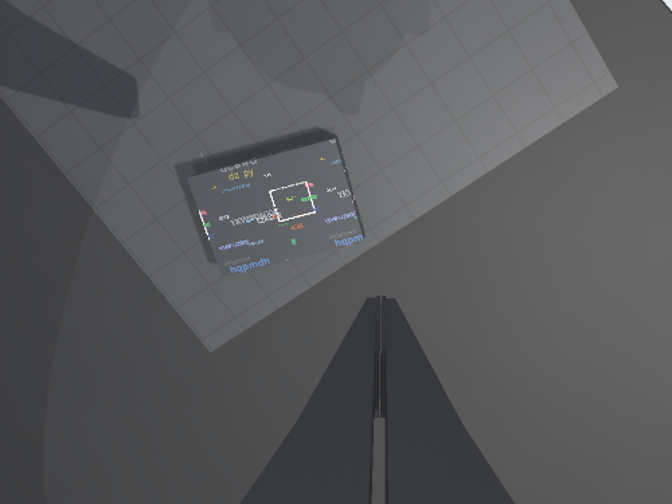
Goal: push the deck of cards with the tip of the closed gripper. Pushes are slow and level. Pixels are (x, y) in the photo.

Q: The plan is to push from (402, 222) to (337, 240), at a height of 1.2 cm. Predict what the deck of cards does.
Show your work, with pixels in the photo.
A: In the photo, it goes mostly left.
The center of mass is at (279, 206).
The push's line passes below the center of mass.
Pushing left, below the center of mass, turns it clockwise.
Answer: It slides, and turns clockwise by about 15° (seen from above).
